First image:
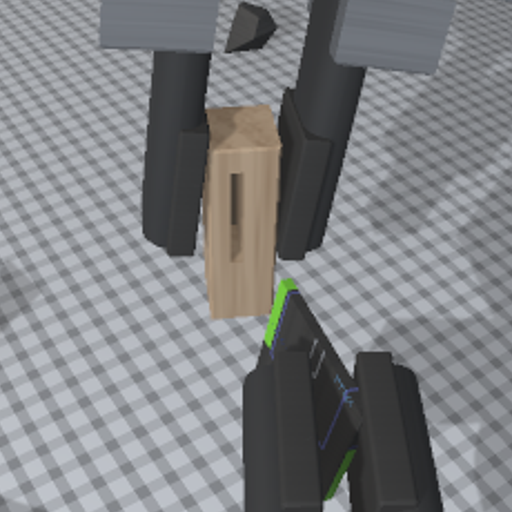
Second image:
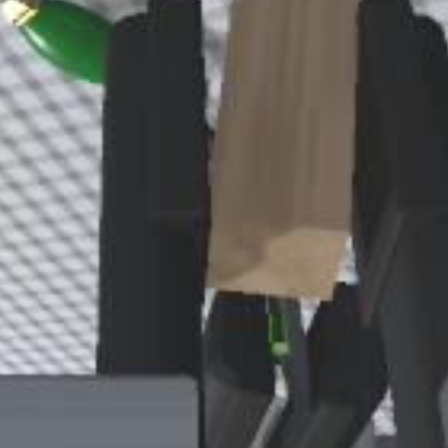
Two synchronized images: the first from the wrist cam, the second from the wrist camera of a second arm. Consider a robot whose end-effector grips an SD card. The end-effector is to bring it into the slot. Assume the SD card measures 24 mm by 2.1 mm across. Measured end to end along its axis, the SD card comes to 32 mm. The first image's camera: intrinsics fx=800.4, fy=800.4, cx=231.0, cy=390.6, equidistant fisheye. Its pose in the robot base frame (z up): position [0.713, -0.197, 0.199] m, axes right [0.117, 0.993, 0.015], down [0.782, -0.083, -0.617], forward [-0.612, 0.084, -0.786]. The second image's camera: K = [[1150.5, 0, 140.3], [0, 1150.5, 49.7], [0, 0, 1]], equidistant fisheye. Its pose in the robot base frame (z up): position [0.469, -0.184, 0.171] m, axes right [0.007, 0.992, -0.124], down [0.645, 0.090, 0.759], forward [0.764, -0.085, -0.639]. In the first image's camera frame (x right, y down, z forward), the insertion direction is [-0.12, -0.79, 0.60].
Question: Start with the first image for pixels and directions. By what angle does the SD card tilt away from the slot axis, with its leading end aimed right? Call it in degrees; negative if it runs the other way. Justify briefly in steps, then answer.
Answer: Leading end at (271, 326)
30 mm back along its center line: (341, 451)
If it were straight, that would be at (298, 461)
The difference has a component of 44.6 px right
At about 6.03 px/mm, that's 44.6 / 6.03 = 7.4 mm
Its rear end leans asin(7.4 / 30) = 14° that way, so its leading end points left
=> -14

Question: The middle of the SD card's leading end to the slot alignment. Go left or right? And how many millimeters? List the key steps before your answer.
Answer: Leading end at (271, 326), slot at (237, 220)
Gap along the axis ≈ 29.2 mm
Pushed straight in, it lands at (250, 224)
Its miss has a component of 12.2 px right
Scale that way ≈ 4.75 px/mm
Offset = 12.2 / 4.75 = 2.6 mm
=> 2.6 mm left

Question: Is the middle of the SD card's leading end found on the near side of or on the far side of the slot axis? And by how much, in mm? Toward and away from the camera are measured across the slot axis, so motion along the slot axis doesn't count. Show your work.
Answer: The first image: leading end at (271, 326), slot at (237, 220)
The second image: leading end at (270, 269), slot at (266, 163)
Let g be the gap along the axis, d the offset away from the first image's camera, and s the offset to the right in the first image
s ≈ 2.6 mm
In the first image it looks 20.6 mm out along the axis: 0.66 g + 0.75 d - 0.01 s = 20.6
In the second image it looks 15.0 mm out along the axis: 0.56 g - 0.82 d + 0.1 s = 15.0
Solving: g = 29.1 mm, d = 1.9 mm
=> 1.9 mm to the far side

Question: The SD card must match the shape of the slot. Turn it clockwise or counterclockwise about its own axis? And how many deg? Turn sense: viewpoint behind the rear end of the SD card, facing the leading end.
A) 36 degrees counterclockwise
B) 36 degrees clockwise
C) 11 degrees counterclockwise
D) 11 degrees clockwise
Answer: C

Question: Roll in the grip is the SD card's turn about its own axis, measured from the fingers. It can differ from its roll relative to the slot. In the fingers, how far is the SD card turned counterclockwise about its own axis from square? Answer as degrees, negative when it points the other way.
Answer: -11
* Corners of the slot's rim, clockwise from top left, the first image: (230, 173), (245, 172), (243, 262), (230, 263)
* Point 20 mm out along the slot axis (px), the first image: (250, 287)
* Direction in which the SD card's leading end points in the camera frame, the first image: [-0.36, -0.74, 0.56]
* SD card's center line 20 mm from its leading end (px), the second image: (291, 331)
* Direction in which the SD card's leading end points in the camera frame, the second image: [-0.26, -0.64, -0.72]
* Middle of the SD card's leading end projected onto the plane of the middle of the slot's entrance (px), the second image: (290, 155)

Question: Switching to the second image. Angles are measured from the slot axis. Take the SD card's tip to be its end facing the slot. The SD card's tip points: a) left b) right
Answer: a

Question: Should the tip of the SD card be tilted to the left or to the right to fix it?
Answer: The tip should be tilted to the right.
